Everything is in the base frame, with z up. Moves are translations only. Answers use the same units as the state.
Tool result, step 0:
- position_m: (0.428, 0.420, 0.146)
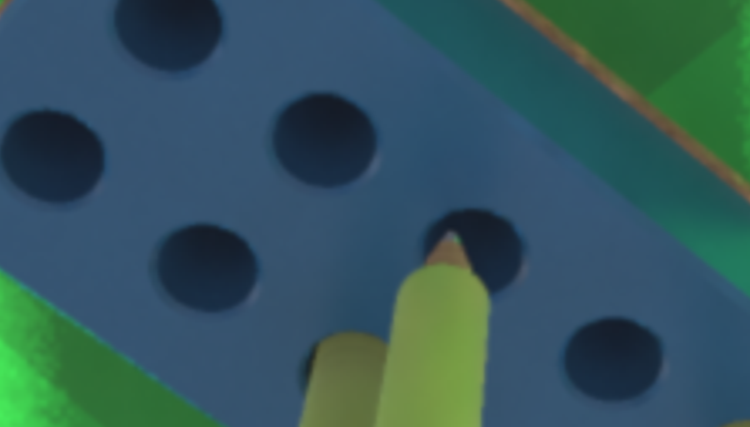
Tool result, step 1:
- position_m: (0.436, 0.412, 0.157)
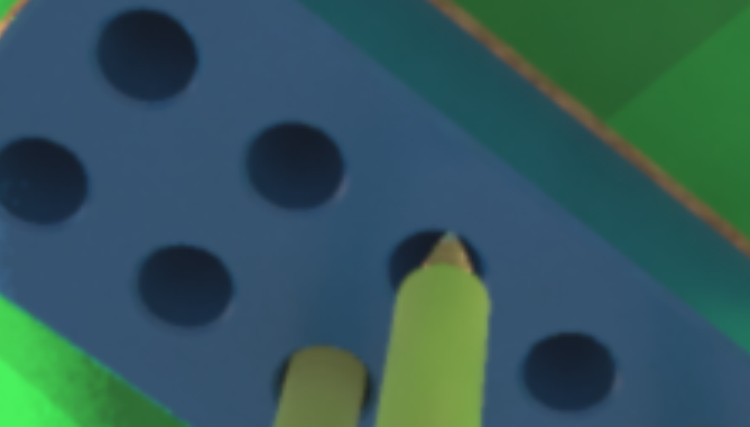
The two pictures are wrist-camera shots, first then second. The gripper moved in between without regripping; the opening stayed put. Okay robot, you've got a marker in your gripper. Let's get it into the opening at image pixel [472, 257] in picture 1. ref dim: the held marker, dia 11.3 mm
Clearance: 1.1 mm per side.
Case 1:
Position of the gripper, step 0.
(0.428, 0.420, 0.146)
